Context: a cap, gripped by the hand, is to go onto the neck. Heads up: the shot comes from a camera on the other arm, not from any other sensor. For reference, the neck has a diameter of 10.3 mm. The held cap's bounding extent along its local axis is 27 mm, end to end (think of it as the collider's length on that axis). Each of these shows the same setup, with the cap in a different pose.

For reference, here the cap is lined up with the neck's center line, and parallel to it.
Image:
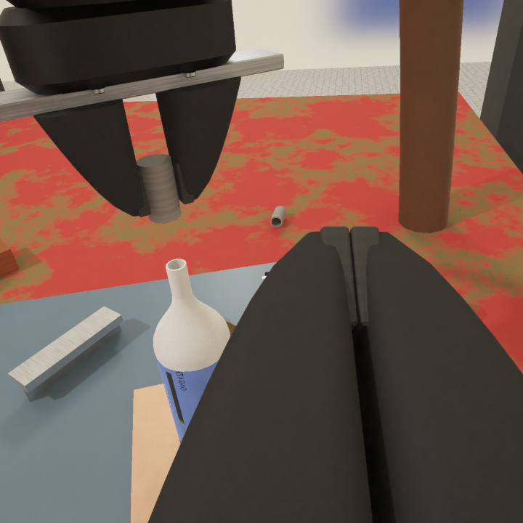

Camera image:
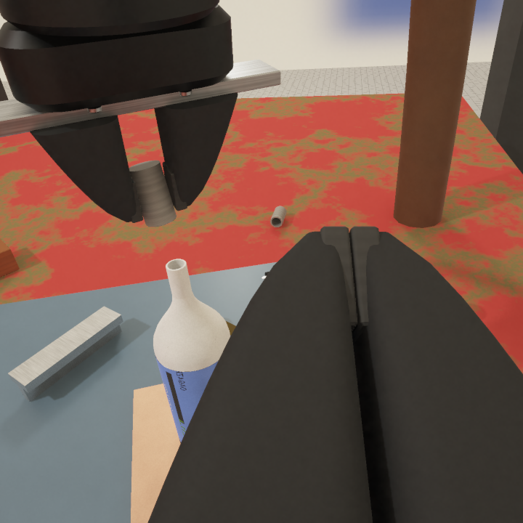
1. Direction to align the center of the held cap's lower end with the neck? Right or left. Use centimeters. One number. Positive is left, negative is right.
-0.23

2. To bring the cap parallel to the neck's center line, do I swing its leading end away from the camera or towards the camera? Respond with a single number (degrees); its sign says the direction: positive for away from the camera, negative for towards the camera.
8

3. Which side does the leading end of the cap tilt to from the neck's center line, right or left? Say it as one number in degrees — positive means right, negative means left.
5

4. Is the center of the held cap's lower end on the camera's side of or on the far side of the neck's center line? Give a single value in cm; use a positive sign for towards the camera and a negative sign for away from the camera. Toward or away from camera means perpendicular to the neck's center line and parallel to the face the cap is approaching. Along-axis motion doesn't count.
-0.48
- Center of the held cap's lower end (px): (161, 220)

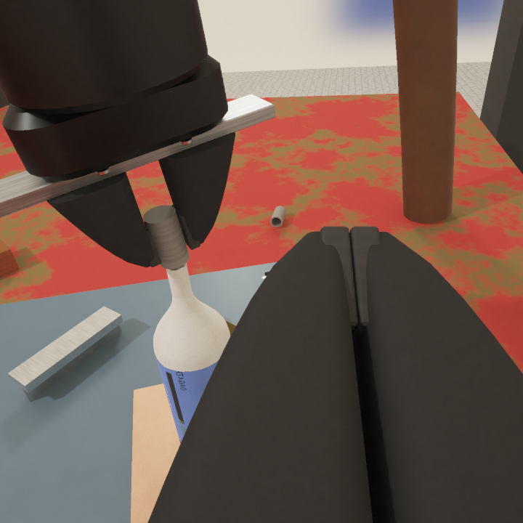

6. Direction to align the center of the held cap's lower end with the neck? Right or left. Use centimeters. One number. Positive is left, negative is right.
0.00

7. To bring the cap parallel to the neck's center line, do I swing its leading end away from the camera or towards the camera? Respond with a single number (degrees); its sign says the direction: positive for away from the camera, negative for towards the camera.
-4

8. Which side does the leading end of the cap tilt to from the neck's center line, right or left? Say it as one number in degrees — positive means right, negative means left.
5

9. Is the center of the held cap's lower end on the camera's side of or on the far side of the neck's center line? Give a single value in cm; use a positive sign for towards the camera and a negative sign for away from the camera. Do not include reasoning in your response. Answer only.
0.00
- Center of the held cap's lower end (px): (174, 259)

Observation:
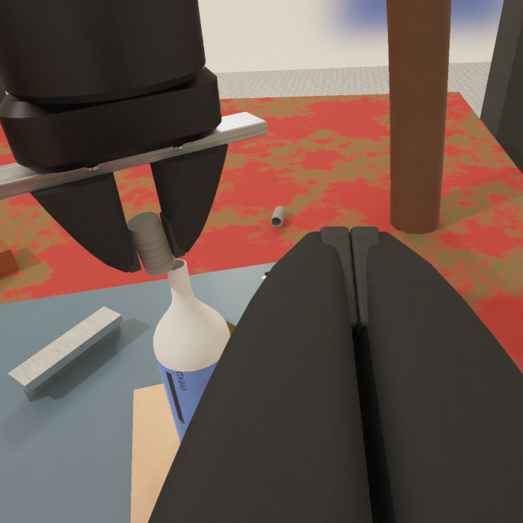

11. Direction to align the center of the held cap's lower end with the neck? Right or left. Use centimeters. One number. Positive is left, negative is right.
-0.75

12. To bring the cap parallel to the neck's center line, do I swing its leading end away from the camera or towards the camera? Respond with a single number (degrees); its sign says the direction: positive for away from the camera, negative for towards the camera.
-5

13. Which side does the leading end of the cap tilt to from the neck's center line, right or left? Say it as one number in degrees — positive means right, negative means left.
6
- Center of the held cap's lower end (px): (160, 266)

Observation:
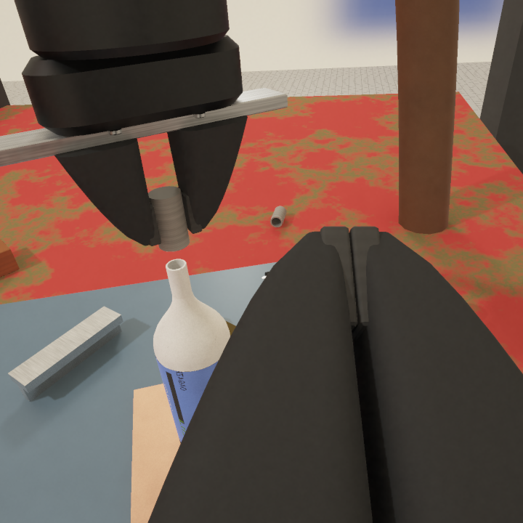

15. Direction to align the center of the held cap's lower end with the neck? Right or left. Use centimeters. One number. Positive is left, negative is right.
0.14

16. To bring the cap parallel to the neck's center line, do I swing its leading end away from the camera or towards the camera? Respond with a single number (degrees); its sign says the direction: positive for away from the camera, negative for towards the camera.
2

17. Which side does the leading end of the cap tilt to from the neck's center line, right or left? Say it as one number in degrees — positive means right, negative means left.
0

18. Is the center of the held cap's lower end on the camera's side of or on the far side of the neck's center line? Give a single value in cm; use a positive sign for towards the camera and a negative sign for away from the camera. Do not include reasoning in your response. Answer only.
-0.10
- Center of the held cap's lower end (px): (174, 244)

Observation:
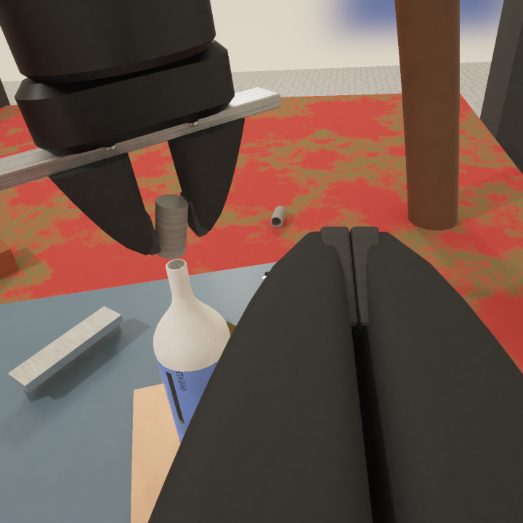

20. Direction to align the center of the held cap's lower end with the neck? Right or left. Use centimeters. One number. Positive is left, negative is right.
-0.13

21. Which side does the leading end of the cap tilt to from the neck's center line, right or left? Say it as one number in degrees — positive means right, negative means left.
-12

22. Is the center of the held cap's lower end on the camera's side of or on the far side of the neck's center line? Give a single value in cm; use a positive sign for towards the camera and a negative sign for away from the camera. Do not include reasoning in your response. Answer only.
-0.19
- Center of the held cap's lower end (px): (170, 251)

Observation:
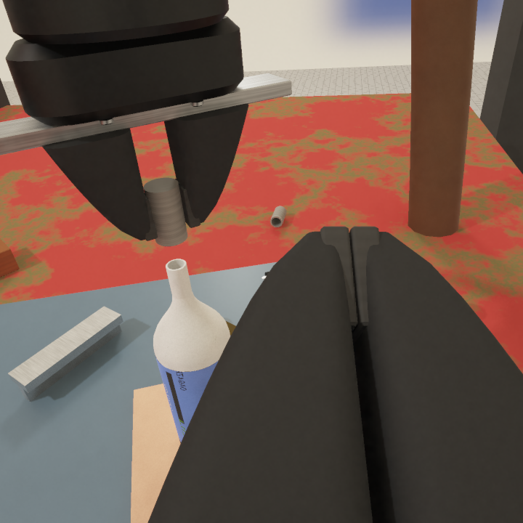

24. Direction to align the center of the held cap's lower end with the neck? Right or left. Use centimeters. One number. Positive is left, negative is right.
0.07

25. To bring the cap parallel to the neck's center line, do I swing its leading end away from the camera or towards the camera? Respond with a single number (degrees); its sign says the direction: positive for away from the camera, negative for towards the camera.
-1

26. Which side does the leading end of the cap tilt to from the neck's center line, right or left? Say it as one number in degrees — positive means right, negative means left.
0

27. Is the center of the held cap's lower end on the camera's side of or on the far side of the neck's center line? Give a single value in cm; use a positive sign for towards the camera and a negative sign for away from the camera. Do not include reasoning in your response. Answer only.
0.51
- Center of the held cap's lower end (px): (171, 238)
